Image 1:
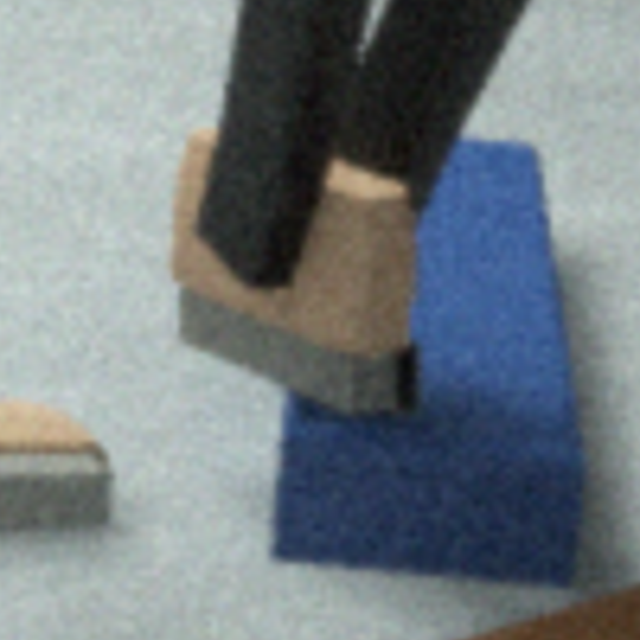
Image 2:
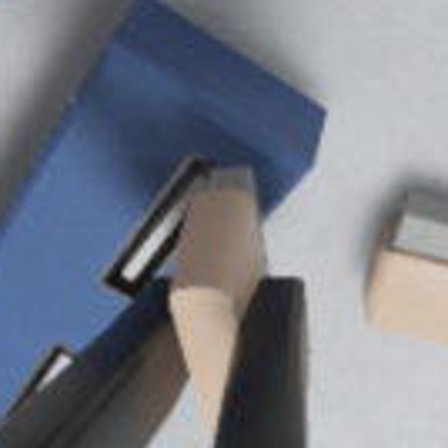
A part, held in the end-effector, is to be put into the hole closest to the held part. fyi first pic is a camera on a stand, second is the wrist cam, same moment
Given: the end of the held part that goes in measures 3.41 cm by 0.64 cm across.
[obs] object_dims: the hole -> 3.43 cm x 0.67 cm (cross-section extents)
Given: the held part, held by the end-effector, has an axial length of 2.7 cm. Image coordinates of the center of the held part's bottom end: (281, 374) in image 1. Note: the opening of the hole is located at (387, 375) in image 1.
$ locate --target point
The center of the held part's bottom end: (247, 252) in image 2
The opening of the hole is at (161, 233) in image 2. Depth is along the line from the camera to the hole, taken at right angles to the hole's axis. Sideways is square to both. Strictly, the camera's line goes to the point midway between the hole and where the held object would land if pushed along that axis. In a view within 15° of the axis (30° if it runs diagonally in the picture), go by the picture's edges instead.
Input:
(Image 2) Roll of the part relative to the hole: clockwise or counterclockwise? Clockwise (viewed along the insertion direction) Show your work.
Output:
Across its leading end, its midline runs from (227, 253) to (266, 252)
Matched to the hole, that would run from (230, 243) to (263, 262)
So it's rolled about 40° counterclockwise
Final answer: counterclockwise
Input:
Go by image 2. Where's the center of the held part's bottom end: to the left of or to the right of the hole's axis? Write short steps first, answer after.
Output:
Leading end at (247, 252), hole at (161, 233)
Gap along the axis ≈ 0.5 mm
Pushed straight in, it lands at (247, 250)
Its miss has a component of 87.1 px right
Scale that way ≈ 6.19 px/mm
Offset = 87.1 / 6.19 = 14.1 mm
Final answer: right
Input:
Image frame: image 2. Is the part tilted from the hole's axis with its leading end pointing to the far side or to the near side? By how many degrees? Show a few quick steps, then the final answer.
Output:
If it were straight, the part would be seen about 44° from end-on
It's seen about 43° from end-on
Its tail end leans 44 - 43 = 1° to the near side, so its leading end points to the far side
Final answer: 1° to the far side
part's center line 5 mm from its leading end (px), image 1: (284, 334)
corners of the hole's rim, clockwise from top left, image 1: (361, 337), (414, 342), (415, 415), (359, 409)
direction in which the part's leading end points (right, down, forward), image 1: [-0.07, 0.98, 0.20]
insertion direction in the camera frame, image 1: [-0.09, 0.98, 0.17]
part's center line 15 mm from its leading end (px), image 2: (232, 320)
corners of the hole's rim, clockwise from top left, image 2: (195, 156), (232, 179), (133, 301), (100, 282)
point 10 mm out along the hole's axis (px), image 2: (145, 277)
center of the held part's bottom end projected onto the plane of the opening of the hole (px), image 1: (281, 378)
